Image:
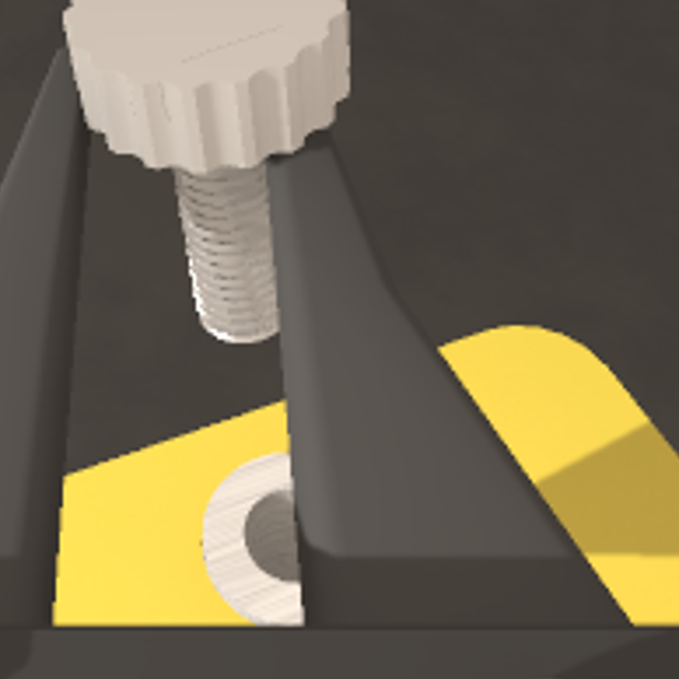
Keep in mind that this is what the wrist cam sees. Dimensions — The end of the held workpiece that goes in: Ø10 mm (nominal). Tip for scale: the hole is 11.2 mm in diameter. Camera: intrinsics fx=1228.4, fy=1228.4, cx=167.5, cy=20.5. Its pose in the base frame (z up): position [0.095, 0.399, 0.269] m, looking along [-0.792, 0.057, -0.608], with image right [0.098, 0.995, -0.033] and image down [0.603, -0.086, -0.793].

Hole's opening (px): (294, 534)
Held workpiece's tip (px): (244, 307)
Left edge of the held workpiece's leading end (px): (198, 308)
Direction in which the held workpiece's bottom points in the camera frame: [0.13, 0.80, 0.58]
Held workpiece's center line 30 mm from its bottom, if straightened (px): (246, 86)
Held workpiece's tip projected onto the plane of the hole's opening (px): (243, 461)
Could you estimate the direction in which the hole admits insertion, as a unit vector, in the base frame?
[0.00, 0.00, -1.00]
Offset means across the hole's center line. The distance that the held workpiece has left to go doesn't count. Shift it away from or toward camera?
Toward
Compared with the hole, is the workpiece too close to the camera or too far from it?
Too far
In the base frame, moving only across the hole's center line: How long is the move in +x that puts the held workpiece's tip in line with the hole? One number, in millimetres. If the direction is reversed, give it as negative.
10
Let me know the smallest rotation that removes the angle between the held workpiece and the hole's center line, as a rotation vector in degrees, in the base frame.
[-5, 2, 0]
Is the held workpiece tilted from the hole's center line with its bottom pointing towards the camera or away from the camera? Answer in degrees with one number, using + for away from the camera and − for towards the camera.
-1
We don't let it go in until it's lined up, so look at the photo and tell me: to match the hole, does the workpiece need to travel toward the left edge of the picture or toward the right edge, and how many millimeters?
Toward the right edge, 6 mm
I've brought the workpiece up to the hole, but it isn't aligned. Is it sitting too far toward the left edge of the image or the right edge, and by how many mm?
The left edge, 6 mm
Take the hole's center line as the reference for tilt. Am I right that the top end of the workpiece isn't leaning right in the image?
Yes
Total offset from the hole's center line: 10 mm
